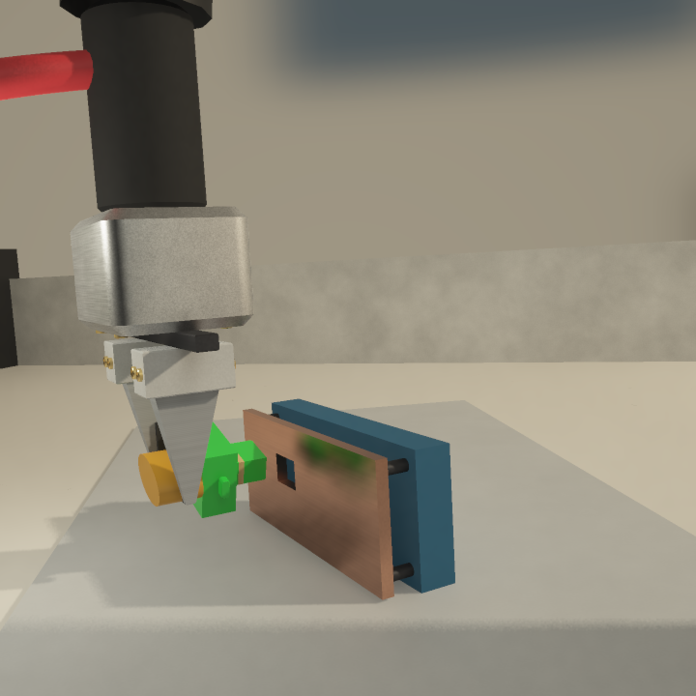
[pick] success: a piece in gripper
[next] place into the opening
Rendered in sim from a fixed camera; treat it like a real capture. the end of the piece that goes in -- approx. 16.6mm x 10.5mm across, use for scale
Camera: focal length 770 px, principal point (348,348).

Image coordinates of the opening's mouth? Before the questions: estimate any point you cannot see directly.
(285,471)

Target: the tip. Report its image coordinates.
(258,459)

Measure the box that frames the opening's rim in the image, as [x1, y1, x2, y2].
[275, 453, 295, 490]

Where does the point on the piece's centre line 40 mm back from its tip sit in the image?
(167,476)

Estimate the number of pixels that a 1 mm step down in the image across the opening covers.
2.3

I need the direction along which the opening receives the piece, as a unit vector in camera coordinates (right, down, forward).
[0.87, -0.10, 0.48]

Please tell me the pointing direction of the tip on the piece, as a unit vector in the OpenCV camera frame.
[0.87, -0.10, 0.48]

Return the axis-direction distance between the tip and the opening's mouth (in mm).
11.2 mm

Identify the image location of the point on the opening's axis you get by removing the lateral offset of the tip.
(261,476)

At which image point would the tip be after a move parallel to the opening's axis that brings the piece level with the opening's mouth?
(282,454)

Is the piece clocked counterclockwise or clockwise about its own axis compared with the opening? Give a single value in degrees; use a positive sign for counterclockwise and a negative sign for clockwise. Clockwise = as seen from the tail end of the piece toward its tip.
-17

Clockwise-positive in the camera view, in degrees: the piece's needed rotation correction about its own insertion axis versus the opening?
-17°

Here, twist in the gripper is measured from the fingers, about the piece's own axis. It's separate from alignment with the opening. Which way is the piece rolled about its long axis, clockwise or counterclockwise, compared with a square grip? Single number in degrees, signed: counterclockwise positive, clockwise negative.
-17

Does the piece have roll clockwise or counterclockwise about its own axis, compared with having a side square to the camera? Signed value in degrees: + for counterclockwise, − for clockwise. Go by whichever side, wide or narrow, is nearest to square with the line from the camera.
-32
